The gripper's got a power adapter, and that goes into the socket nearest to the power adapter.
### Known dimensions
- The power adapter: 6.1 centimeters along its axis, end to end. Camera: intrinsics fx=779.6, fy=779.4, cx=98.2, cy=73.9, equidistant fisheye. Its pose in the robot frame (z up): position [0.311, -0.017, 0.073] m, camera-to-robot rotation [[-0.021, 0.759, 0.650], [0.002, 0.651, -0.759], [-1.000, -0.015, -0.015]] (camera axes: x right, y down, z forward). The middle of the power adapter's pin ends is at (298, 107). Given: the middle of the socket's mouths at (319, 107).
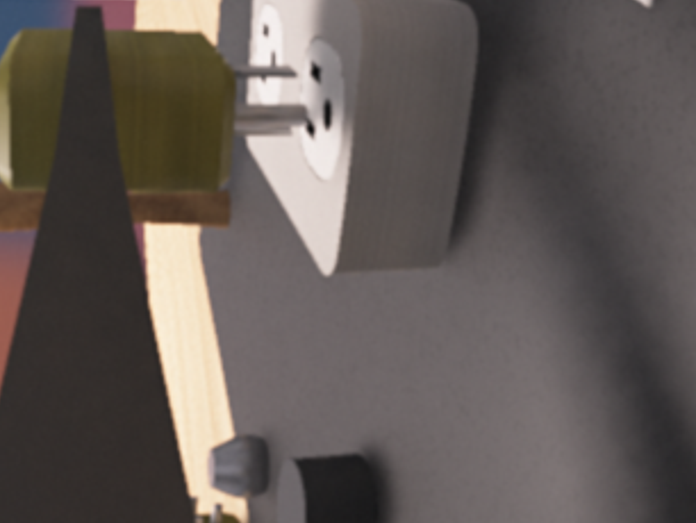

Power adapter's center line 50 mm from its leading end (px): (57, 104)
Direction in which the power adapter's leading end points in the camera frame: [1.00, 0.01, 0.01]
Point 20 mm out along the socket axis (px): (226, 106)
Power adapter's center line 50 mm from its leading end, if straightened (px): (57, 104)
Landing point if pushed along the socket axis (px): (319, 107)

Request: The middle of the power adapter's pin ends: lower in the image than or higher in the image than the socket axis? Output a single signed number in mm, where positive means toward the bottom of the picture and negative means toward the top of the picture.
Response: 0

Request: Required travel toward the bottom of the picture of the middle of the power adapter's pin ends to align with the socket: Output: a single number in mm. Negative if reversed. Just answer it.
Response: 0

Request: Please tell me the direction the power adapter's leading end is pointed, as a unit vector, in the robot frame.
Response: [0.00, 0.00, -1.00]
